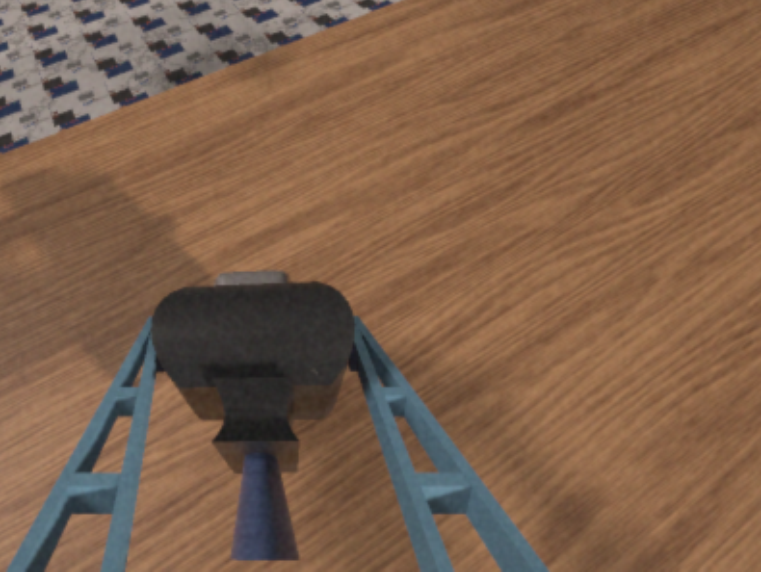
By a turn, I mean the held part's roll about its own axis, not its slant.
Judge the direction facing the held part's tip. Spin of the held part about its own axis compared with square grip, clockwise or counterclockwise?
clockwise
